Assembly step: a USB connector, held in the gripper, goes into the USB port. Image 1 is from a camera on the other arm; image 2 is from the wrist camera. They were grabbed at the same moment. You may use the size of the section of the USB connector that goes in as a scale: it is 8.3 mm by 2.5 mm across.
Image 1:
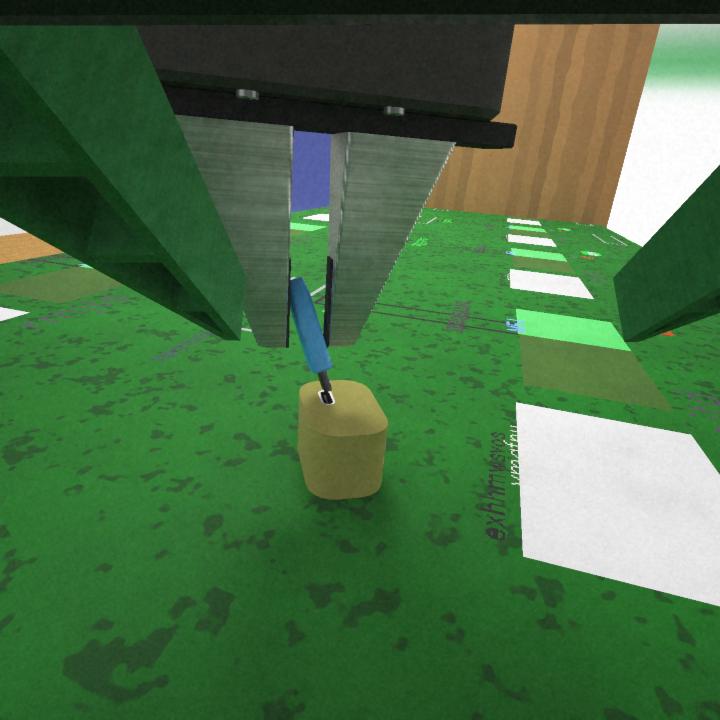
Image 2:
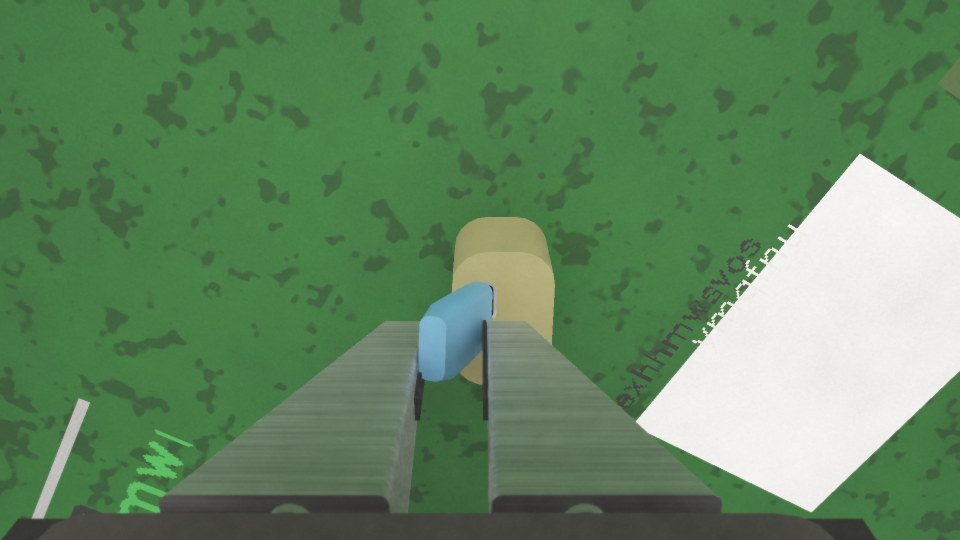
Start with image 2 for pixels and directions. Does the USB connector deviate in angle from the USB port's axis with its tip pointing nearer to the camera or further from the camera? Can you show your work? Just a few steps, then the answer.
Tip at [487, 308]
30 mm back along its center line: [441, 341]
If it were straight, that would be at [488, 386]
The difference has a component of 37.9 px nearer to the camera
At about 4.52 px/mm, that's 37.9 / 4.52 = 8.4 mm
Its rear end leans asin(8.4 / 30) = 16° that way, so its tip points further from the camera
So: further
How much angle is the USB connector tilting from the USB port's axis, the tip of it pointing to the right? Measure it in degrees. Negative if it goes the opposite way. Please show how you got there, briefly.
Tip at [487, 308]
30 mm back along its center line: [441, 341]
If it were straight, that would be at [488, 386]
The difference has a component of 45.9 px to the left
At about 5.38 px/mm, that's 45.9 / 5.38 = 8.5 mm
Its rear end leans asin(8.5 / 30) = 16° that way, so its tip points to the right
So: 16
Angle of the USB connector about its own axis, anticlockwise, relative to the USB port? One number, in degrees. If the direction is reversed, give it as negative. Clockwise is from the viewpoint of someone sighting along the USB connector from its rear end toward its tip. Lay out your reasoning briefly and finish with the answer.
Across its tip, its midline runs from [486, 325] to [488, 290]
Matched to the USB port, that would run from [486, 325] to [488, 290]
So it's rolled about 0°
So: 0
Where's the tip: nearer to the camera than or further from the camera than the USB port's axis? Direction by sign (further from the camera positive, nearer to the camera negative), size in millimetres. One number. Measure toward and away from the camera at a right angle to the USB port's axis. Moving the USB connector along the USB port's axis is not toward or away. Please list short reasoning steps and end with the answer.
Image 2: tip at [487, 308], USB port at [487, 301]
Image 1: tip at [327, 389], USB port at [326, 397]
Let g be the gap along the axis, d the offset away from image 2's camera, and s the offset to the right in image 2
s ≈ 0.0 mm
In image 2 it looks 1.5 mm out along the axis: 0.48 g + 0.88 d = 1.5
In image 1 it looks 2.5 mm out along the axis: 0.89 g - 0.44 d + 0.1 s = 2.5
Solving: g = 2.9 mm, d = 0.1 mm
So: 0.1
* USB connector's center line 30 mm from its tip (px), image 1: [298, 296]
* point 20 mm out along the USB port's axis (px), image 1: [329, 337]
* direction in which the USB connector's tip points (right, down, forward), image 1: [0.28, 0.94, 0.18]
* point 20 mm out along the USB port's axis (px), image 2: [488, 348]
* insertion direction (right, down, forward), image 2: [0.00, -0.44, 0.90]
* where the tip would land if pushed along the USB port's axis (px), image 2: [487, 302]
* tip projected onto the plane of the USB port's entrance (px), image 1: [326, 397]
